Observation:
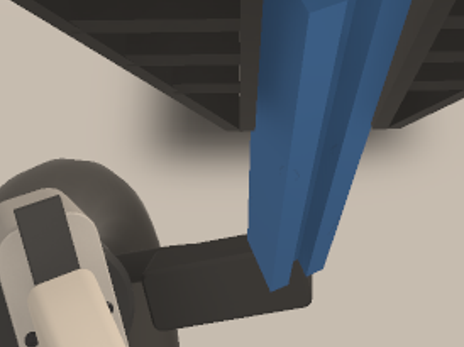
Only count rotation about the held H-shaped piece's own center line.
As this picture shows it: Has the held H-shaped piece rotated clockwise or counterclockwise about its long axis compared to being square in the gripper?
Counterclockwise
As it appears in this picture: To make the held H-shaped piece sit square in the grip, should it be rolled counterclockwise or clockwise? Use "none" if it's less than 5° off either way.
Clockwise
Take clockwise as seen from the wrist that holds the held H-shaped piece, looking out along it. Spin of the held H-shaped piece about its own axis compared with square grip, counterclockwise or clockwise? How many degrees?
Counterclockwise, 22°
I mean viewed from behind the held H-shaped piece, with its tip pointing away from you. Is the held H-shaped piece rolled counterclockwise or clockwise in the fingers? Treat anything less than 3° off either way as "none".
Counterclockwise
